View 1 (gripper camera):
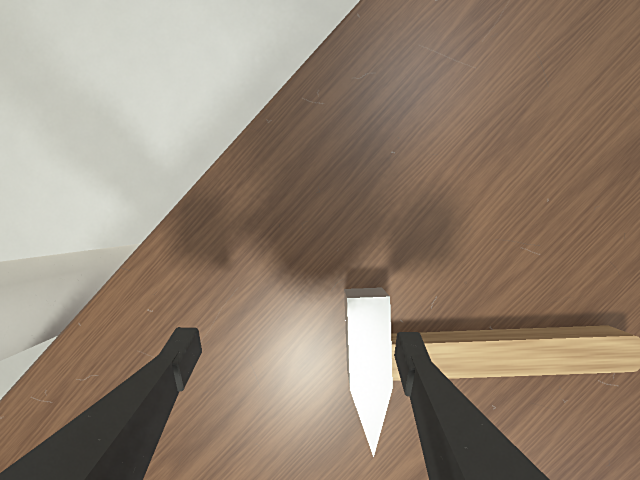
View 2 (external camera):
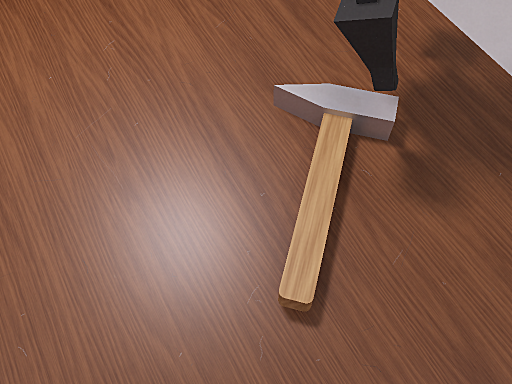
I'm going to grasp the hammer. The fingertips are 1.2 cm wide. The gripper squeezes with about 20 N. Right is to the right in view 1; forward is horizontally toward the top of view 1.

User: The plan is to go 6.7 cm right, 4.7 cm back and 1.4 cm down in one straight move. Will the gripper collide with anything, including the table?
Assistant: No
